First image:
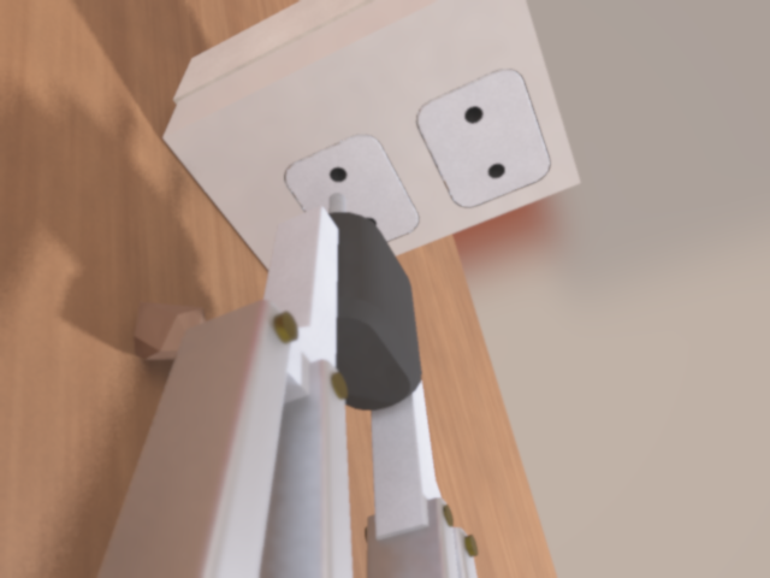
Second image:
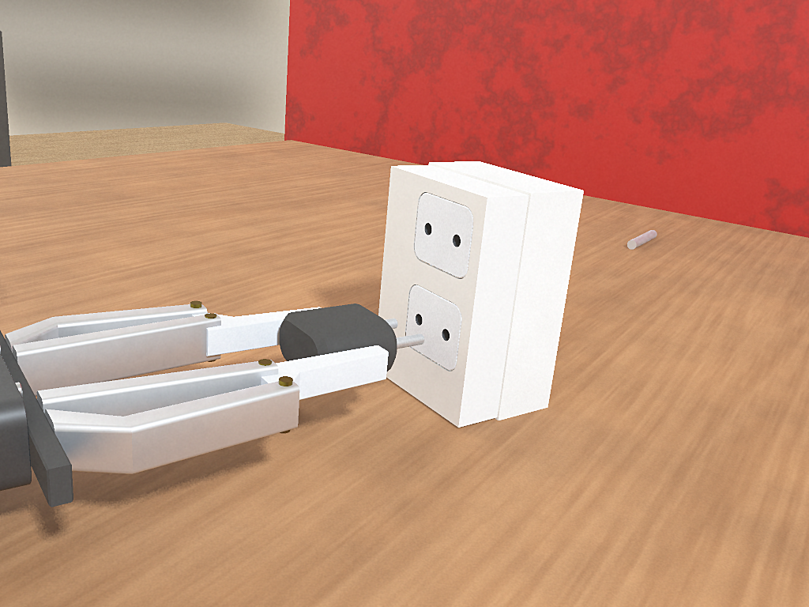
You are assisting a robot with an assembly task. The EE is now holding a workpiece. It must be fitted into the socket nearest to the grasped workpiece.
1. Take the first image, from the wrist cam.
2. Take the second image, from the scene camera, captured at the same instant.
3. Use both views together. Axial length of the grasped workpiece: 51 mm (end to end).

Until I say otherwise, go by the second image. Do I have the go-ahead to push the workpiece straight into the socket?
Yes. It's lined up and straight, so guide it straight in.
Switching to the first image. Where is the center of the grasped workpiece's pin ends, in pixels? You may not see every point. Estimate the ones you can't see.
x=353, y=224
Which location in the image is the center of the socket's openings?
x=353, y=200
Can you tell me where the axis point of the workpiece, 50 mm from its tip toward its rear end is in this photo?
x=356, y=363
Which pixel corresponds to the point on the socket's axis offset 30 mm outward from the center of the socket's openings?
x=355, y=267
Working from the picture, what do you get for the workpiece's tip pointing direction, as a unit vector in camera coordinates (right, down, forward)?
[-0.05, -0.67, 0.74]
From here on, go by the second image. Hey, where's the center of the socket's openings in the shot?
x=432, y=327
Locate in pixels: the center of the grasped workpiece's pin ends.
x=408, y=330
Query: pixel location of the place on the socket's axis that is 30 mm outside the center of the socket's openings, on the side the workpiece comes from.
x=372, y=337
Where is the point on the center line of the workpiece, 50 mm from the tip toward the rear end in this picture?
x=300, y=348
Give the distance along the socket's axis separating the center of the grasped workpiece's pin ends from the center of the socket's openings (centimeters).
1.2 cm
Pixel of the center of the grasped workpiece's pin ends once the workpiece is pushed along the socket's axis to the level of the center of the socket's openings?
x=431, y=327
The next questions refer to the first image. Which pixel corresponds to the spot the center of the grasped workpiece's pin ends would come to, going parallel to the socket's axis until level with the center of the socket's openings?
x=353, y=199
